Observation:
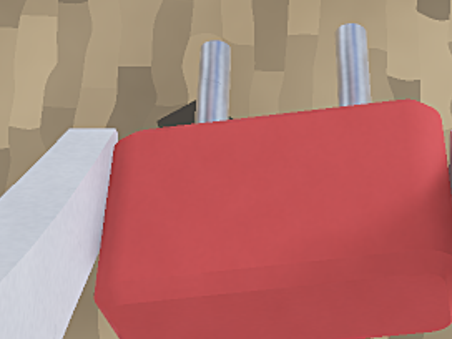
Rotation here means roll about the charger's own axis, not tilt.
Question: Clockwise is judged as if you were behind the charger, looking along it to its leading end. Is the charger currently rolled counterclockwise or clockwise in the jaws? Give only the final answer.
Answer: Counterclockwise
